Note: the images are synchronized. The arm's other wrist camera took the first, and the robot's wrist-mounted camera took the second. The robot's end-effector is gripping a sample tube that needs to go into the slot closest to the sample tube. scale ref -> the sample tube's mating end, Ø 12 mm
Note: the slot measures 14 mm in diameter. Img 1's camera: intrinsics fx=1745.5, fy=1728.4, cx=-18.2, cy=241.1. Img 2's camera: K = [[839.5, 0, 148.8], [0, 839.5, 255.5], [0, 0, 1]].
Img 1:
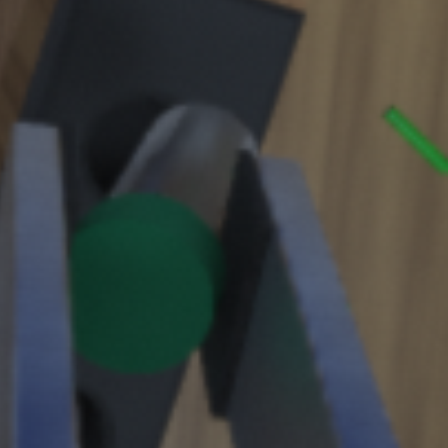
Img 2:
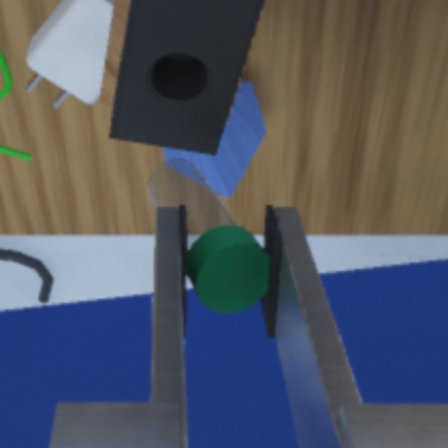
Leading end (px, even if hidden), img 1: (201, 154)
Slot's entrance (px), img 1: (144, 154)
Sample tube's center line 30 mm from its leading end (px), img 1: (150, 257)
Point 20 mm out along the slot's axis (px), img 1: (175, 166)
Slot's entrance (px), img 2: (179, 80)
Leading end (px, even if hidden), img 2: (173, 182)
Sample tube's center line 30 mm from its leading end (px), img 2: (217, 252)
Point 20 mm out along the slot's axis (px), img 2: (176, 136)
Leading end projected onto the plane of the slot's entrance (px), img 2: (178, 87)
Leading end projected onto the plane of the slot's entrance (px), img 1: (147, 137)
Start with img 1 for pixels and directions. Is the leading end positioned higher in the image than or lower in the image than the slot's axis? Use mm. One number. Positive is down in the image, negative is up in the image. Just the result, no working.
-2.1
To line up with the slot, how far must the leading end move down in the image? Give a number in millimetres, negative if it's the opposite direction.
+2.1
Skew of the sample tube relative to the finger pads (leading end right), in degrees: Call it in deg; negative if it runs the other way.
+15
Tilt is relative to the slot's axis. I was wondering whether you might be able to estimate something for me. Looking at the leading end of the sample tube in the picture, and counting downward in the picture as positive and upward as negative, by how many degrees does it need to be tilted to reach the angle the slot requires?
+14°
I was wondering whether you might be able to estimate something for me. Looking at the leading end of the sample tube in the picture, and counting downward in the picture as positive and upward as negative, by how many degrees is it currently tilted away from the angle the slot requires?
-14°
